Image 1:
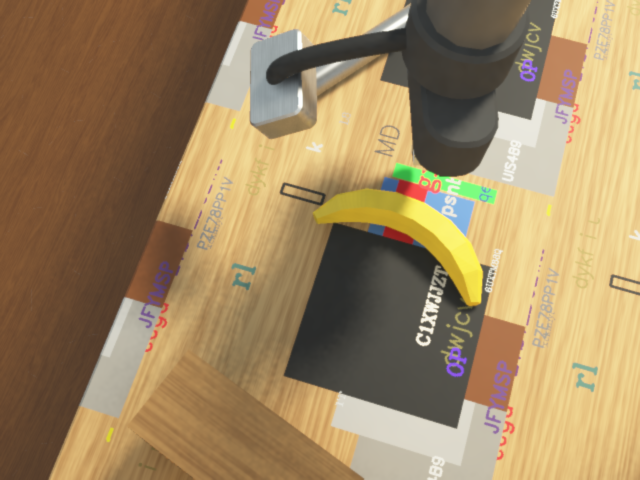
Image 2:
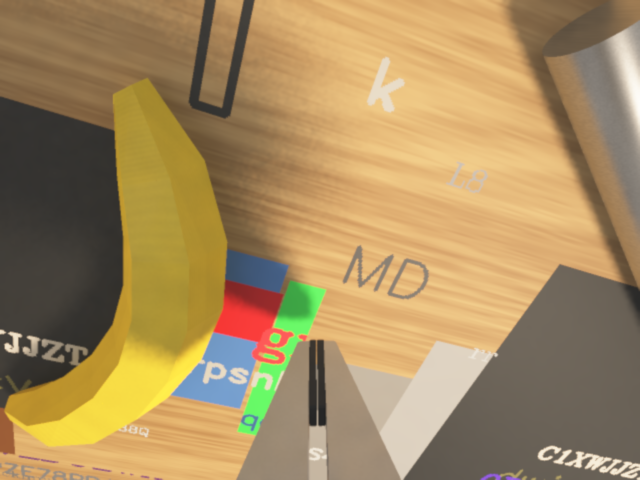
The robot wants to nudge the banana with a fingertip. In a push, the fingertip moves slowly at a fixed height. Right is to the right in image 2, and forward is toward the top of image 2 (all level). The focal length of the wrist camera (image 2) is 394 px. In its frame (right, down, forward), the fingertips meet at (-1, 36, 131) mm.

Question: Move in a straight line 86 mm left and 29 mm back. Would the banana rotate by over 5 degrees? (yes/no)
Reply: yes

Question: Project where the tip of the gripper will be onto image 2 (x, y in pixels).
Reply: (82, 410)

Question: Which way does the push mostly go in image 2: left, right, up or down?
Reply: left

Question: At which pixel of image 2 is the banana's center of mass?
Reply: (134, 330)

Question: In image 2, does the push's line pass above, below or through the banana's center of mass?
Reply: Below it
